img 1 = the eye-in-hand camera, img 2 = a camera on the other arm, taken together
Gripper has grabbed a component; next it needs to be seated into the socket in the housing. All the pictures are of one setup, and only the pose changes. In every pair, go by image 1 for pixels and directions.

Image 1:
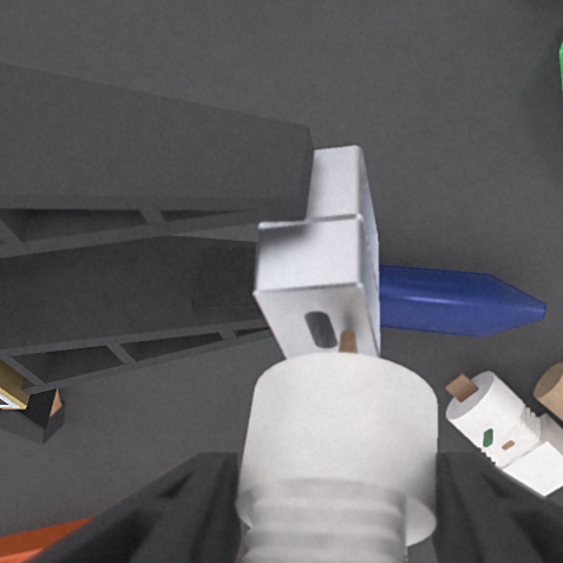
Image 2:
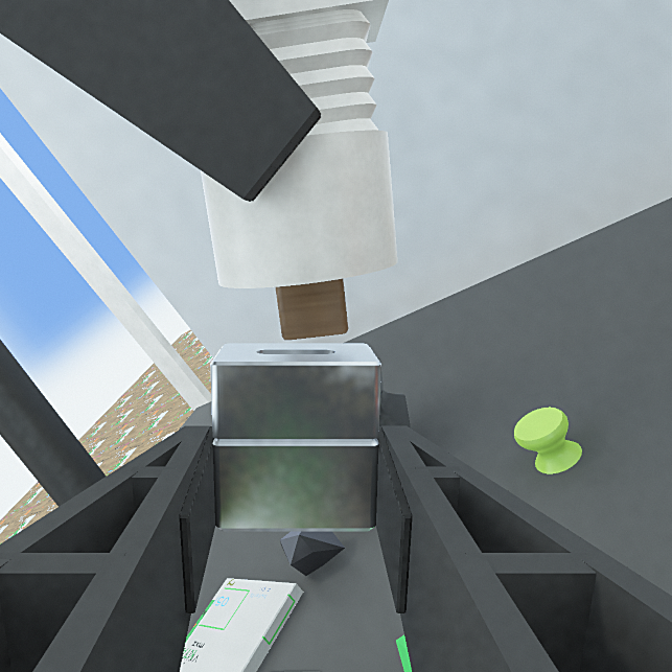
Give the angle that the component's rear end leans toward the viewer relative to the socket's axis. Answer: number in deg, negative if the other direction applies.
+7
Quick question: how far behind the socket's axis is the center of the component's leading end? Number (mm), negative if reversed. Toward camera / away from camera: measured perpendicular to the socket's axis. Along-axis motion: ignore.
+2
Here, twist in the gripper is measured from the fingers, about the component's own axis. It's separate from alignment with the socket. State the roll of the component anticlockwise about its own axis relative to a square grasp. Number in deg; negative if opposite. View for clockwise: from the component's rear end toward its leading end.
+6
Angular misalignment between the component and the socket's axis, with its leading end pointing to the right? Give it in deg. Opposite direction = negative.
+4

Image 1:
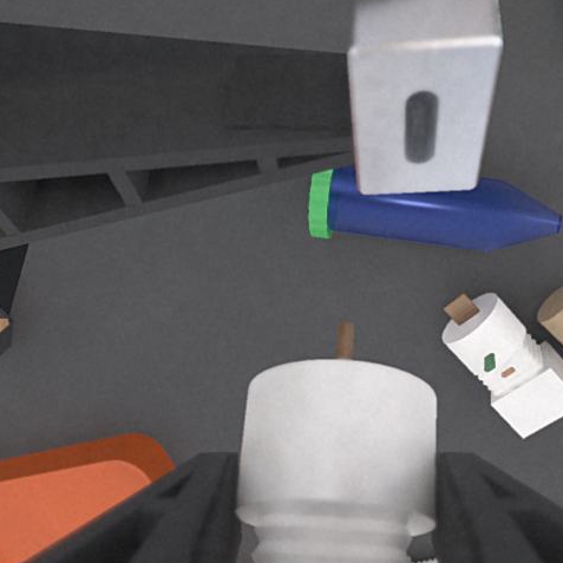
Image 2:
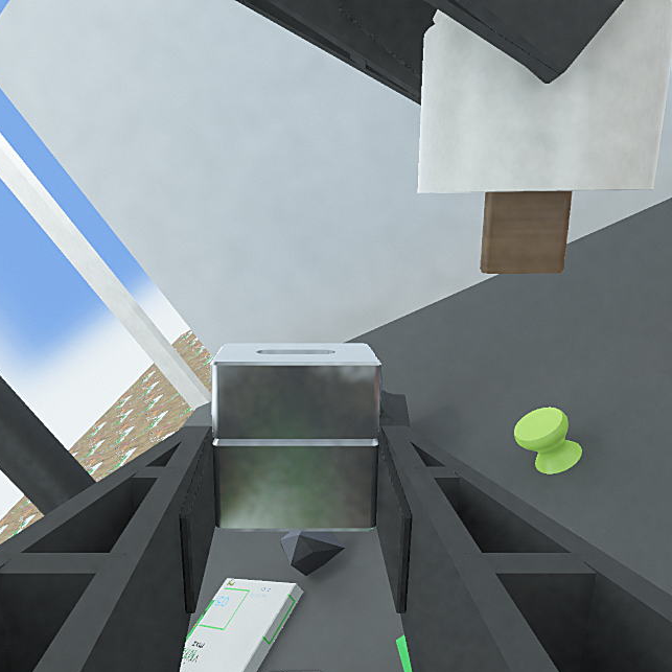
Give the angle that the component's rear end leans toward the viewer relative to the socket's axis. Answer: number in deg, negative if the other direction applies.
+1
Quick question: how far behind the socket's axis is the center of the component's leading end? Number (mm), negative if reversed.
+27
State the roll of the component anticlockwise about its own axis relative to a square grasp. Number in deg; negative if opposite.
0
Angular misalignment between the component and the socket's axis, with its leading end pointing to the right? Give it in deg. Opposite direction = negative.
+3

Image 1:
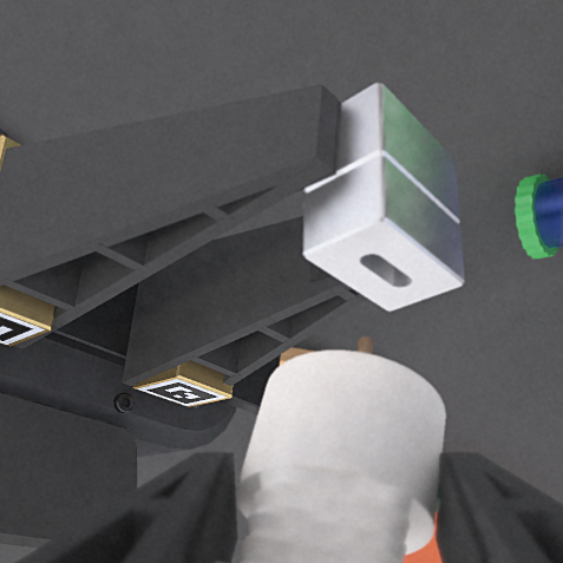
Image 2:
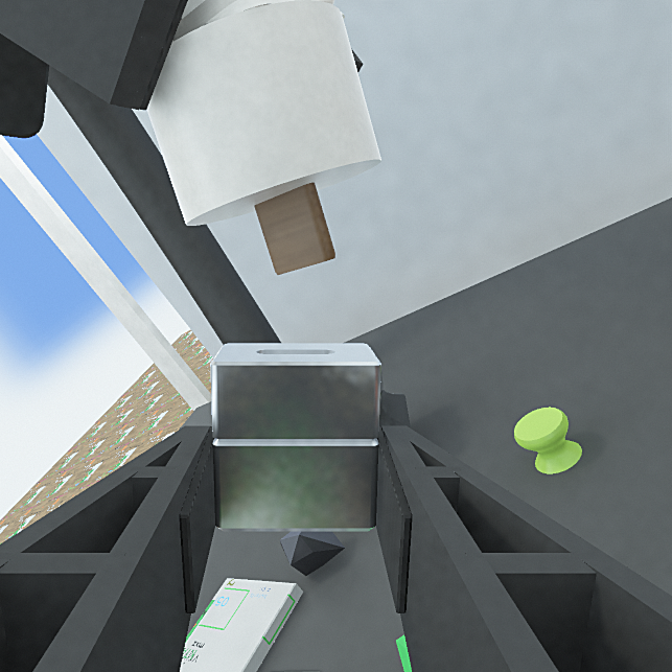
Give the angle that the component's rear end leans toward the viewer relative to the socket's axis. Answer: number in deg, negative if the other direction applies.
+15
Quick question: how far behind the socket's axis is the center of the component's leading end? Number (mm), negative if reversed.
+4
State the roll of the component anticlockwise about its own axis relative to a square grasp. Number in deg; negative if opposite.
-2
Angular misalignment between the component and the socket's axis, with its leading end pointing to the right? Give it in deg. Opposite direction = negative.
+9

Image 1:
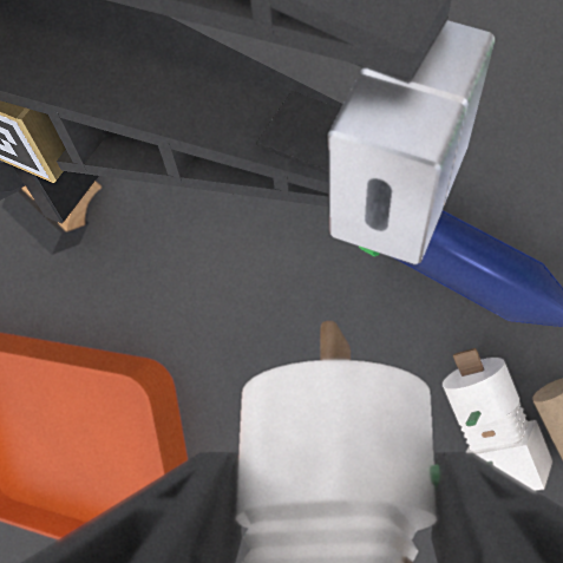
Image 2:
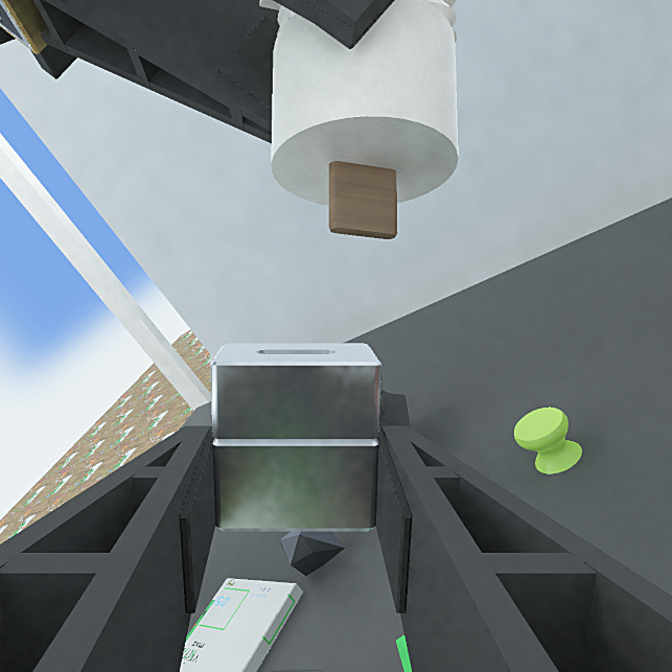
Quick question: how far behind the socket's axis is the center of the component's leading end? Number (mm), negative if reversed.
+9
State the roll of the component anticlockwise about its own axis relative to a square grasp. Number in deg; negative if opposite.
+15
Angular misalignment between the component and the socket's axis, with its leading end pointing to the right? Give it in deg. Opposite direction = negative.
-21

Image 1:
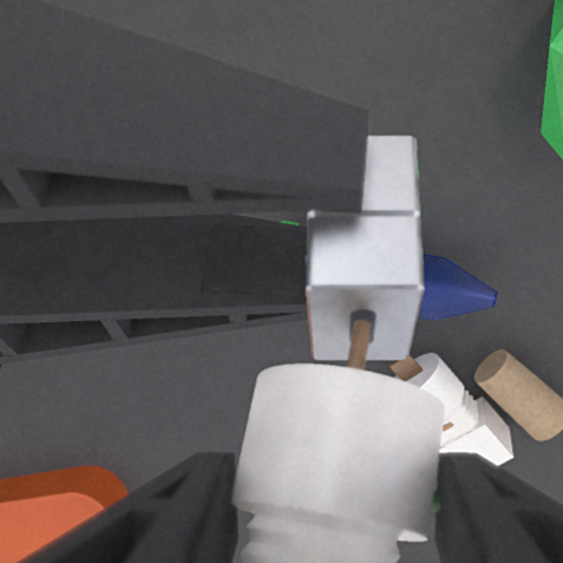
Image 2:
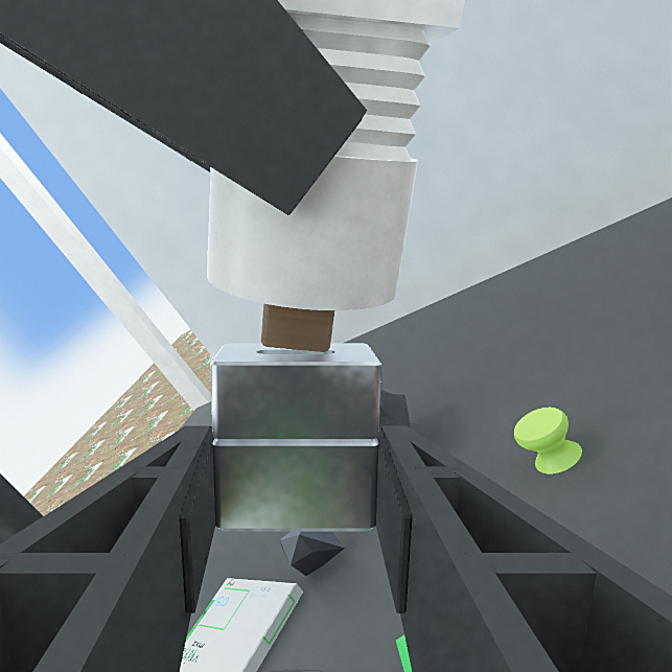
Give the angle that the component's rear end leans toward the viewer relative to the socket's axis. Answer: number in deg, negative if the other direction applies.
-5
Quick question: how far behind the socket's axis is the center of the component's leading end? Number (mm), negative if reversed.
0
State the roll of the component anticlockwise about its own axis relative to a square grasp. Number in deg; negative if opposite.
0
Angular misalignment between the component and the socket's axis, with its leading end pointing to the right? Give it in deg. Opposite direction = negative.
+10

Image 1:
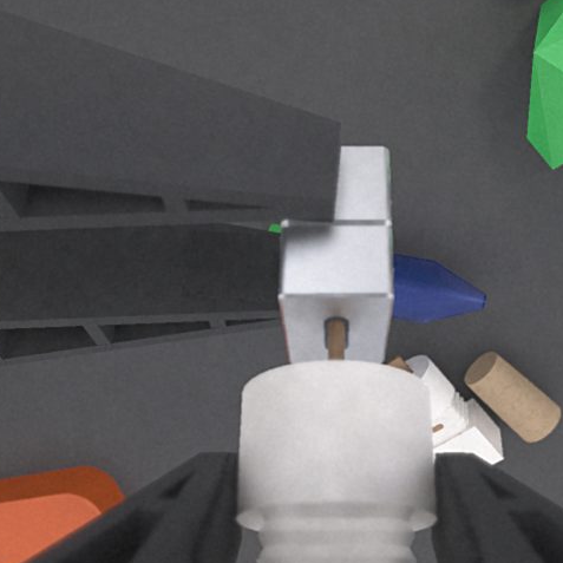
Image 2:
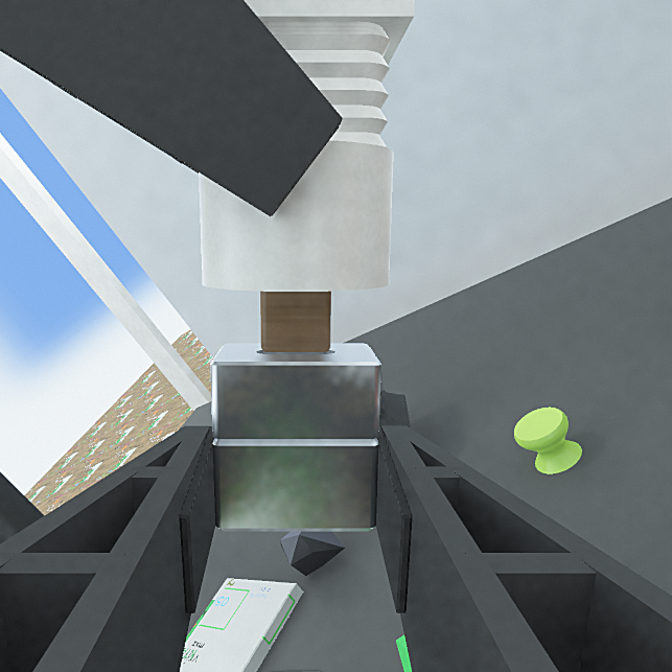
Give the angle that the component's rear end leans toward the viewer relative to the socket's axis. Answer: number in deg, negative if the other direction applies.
0
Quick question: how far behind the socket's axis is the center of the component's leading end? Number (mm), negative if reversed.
0
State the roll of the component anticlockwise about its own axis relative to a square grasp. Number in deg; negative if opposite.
0
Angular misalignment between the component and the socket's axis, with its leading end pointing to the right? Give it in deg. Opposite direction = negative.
0
